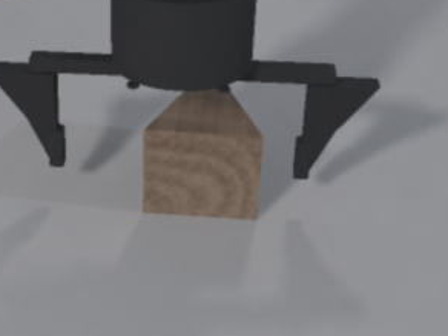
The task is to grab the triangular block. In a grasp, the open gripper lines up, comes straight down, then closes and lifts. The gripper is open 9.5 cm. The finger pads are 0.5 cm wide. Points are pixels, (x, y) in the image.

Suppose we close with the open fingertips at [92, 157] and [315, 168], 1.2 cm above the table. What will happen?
It's held firmly, and lifts cleanly.
